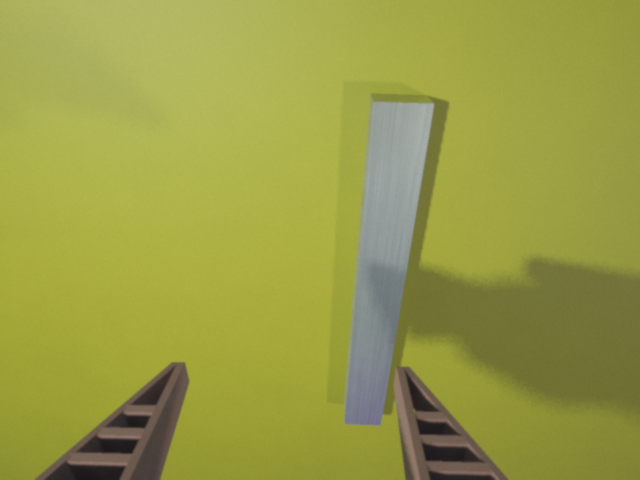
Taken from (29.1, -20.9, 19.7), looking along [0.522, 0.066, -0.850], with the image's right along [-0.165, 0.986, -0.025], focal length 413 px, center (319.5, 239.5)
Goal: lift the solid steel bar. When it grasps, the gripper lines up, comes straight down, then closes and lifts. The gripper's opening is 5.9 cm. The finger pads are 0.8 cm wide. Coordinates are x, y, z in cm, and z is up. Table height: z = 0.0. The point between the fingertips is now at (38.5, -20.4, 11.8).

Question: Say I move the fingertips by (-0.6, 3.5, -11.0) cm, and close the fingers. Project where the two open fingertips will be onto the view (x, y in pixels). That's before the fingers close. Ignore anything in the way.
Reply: (321, 200) and (437, 202)

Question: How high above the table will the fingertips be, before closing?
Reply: 0.8 cm

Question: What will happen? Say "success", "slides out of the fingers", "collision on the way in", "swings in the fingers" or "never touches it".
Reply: swings in the fingers

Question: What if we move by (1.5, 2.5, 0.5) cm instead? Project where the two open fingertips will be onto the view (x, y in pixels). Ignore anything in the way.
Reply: (267, 429) and (466, 434)

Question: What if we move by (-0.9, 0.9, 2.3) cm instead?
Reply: (197, 431) and (456, 437)
